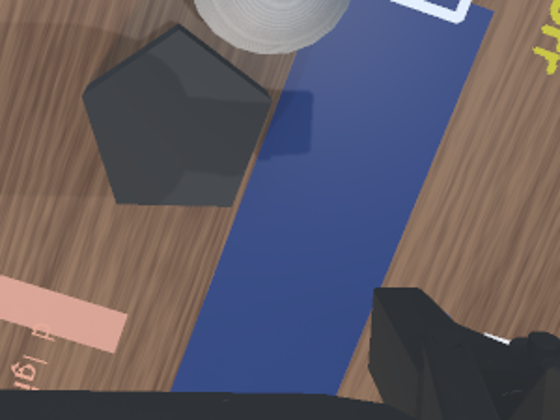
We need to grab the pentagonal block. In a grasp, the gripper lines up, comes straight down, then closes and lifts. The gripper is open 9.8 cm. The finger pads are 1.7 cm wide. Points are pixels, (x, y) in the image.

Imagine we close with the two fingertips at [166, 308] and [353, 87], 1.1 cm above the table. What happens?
A finger catches its edge, and pushes it aside.
